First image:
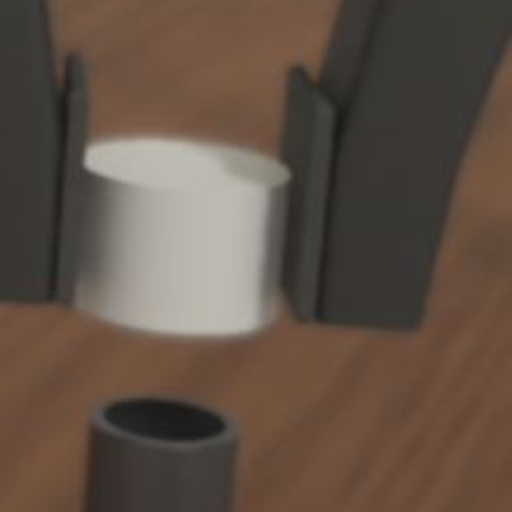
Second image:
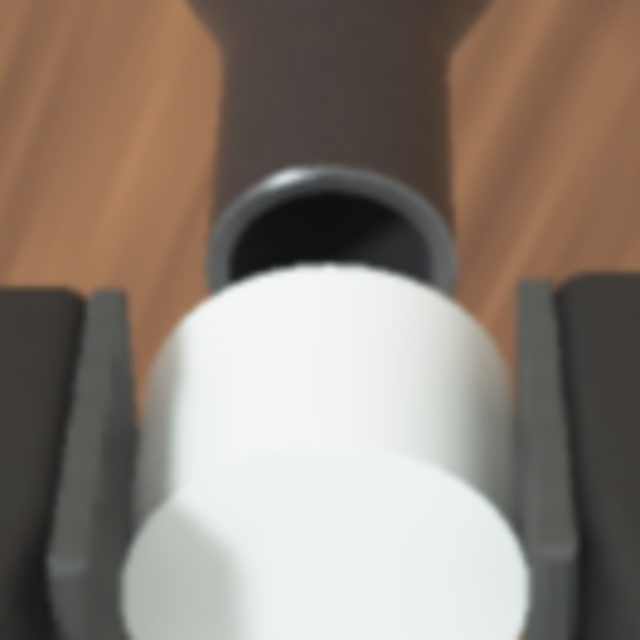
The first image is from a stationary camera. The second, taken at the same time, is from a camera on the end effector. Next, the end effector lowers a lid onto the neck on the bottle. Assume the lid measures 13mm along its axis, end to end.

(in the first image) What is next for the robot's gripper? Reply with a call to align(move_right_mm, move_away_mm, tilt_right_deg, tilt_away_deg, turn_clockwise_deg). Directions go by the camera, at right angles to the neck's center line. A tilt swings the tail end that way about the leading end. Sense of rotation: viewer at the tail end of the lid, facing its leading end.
align(0.1, -0.1, 0, 0, 0)
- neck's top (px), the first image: [164, 419]
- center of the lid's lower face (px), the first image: [172, 303]
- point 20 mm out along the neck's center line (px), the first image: [181, 213]
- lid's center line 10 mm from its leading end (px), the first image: [180, 199]
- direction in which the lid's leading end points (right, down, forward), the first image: [-0.04, 0.98, 0.20]
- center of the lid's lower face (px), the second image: [330, 411]
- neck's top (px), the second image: [331, 273]
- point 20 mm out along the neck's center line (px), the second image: [324, 529]
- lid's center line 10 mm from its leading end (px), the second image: [326, 549]
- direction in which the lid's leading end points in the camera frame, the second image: [-0.05, -0.52, 0.85]
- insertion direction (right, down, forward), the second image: [-0.05, -0.53, 0.85]
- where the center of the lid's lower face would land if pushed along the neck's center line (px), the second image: [333, 274]
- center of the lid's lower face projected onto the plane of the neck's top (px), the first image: [162, 419]
